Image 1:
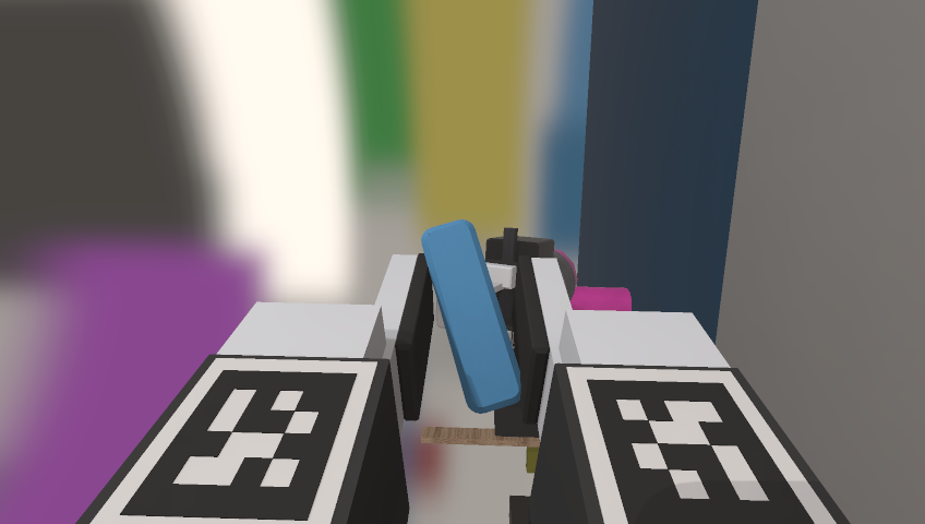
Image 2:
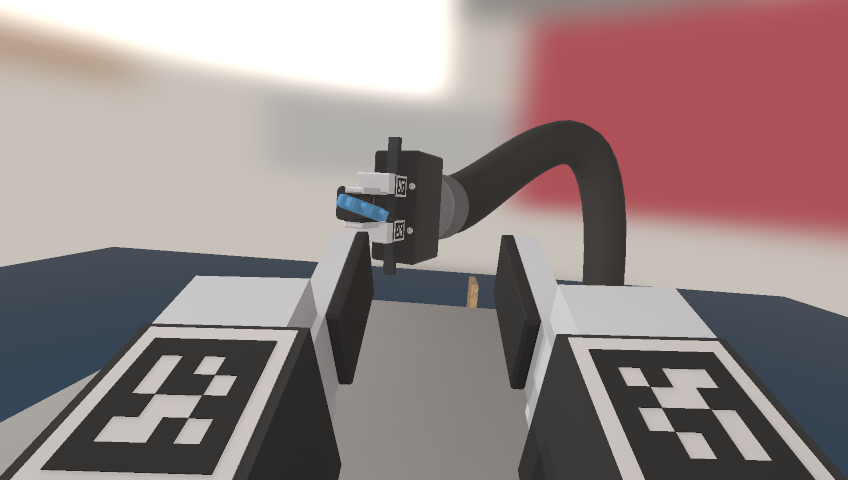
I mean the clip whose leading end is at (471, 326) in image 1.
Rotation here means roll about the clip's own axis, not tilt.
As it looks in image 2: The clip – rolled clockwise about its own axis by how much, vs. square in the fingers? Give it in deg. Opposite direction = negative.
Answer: 18

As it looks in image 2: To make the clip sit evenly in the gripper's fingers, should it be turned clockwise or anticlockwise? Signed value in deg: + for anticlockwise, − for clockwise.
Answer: 18

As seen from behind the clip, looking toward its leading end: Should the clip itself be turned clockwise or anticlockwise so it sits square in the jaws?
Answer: Clockwise

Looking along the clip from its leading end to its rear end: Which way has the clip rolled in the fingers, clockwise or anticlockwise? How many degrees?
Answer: Clockwise, 18 degrees
